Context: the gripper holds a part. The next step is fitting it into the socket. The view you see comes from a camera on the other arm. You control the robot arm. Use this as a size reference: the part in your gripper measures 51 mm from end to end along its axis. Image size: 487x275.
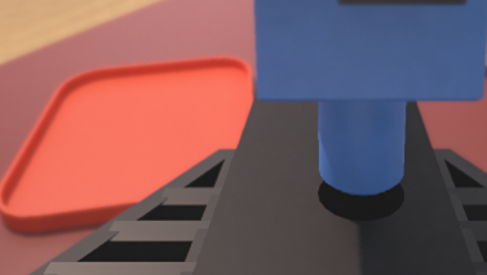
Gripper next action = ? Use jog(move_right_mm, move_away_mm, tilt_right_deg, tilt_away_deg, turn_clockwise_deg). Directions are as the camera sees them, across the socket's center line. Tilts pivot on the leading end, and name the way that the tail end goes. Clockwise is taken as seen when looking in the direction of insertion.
jog(0.0, 0.0, 0, 0, 0)
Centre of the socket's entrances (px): [353, 101]
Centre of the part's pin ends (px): [353, 87]
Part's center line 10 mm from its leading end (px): [354, 21]
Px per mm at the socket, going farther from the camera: 3.0
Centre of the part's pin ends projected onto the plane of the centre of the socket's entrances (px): [353, 101]
